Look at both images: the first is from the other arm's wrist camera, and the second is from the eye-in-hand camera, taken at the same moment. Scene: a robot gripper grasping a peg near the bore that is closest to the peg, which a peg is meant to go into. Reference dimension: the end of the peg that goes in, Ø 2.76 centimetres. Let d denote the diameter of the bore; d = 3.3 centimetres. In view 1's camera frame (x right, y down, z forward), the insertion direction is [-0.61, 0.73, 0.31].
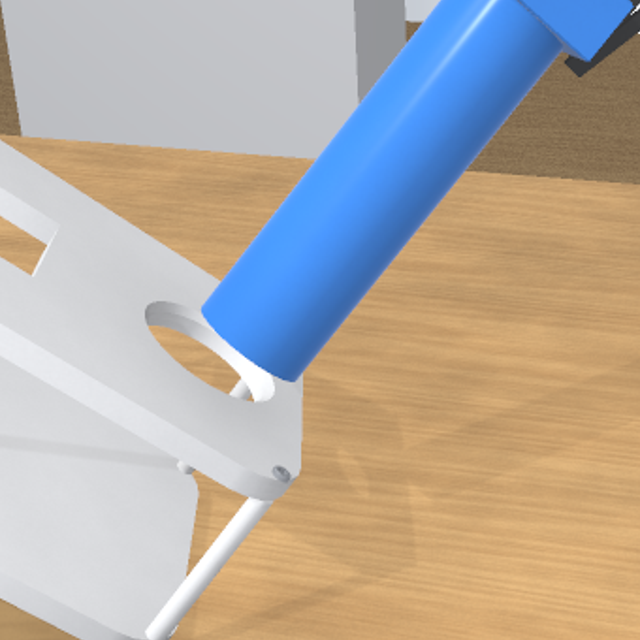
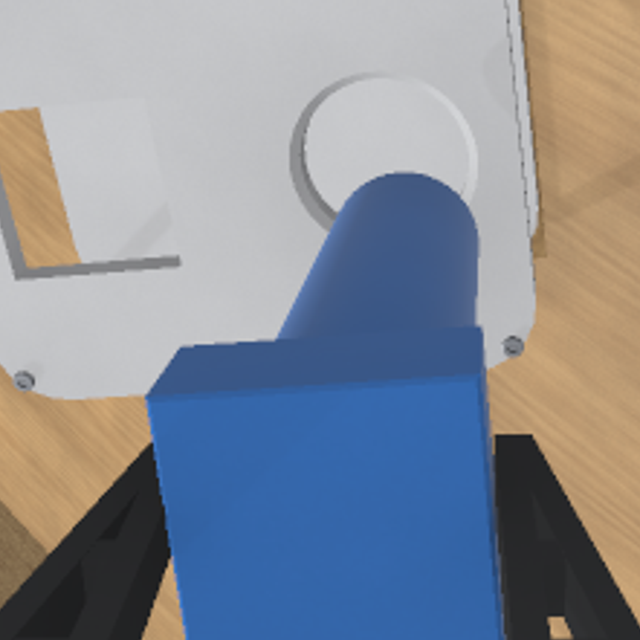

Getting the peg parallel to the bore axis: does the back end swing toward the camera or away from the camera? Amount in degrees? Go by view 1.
toward, 7.8 degrees
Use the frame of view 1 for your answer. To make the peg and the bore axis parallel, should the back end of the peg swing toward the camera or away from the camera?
toward
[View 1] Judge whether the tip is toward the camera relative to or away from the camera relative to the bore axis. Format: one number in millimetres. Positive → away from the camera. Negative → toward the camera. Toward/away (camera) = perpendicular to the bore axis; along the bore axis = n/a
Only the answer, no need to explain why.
-11.2
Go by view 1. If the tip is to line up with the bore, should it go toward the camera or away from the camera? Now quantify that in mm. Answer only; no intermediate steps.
away, 11.2 mm
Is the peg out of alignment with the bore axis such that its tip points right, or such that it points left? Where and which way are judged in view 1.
left
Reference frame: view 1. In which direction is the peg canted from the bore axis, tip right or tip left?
left
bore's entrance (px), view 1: (211, 350)
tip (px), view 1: (249, 343)
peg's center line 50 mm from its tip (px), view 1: (383, 174)
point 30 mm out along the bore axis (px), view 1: (281, 255)
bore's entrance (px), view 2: (383, 164)
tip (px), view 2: (405, 243)
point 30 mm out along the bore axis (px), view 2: (361, 222)
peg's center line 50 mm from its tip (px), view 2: (383, 332)
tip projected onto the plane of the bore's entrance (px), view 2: (412, 221)
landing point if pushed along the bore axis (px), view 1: (222, 380)
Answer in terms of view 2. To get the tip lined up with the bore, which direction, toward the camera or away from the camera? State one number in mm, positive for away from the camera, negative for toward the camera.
-9.4
